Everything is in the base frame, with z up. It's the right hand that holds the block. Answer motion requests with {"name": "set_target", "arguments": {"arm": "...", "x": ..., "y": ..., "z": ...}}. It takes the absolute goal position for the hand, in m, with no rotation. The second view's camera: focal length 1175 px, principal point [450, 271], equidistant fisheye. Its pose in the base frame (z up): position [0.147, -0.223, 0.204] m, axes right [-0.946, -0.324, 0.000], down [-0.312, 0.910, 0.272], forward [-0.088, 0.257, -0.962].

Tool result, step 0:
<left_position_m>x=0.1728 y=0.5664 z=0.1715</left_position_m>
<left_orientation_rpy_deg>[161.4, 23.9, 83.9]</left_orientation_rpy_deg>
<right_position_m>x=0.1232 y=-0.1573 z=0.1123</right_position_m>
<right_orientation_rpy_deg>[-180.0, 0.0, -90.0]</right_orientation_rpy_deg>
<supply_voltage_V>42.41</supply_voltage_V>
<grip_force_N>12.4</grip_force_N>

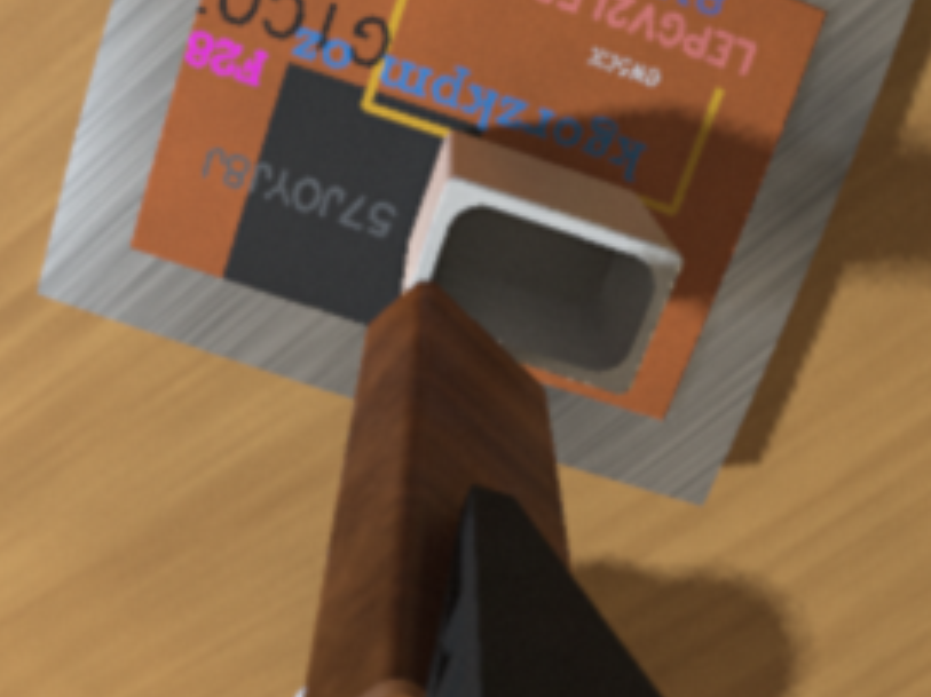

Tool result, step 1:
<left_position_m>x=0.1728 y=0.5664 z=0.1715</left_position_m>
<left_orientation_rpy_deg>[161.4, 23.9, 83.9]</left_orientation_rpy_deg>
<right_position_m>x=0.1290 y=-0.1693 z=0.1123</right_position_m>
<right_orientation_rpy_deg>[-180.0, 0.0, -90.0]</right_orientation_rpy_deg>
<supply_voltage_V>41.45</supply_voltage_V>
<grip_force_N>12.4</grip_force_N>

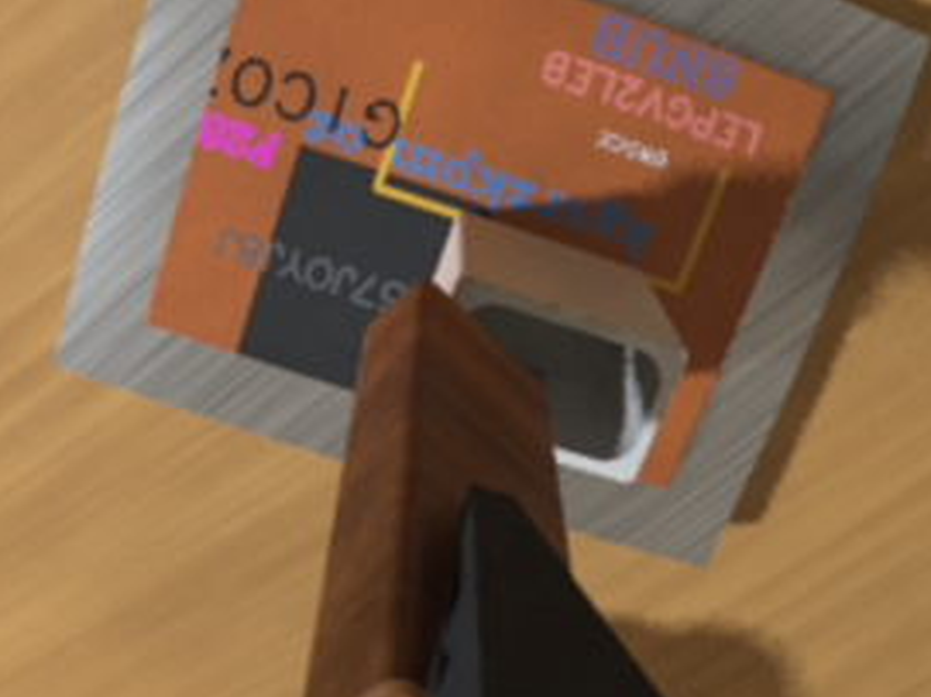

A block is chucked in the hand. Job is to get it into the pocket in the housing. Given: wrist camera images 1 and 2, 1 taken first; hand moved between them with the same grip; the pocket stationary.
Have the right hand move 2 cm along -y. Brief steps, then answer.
Now at x=0.1290 y=-0.1693 z=0.1123
Move by x=0.0000 y=-0.0200 z=0.0000
x: 0.1290 + 0.0000 = 0.1290
y: -0.1693 - 0.0200 = -0.1893
z: 0.1123 + 0.0000 = 0.1123
=> {"name": "set_target", "arguments": {"arm": "right", "x": 0.1290, "y": -0.1893, "z": 0.1123}}
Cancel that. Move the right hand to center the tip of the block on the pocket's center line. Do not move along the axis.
{"name": "set_target", "arguments": {"arm": "right", "x": 0.1155, "y": -0.1686, "z": 0.1123}}
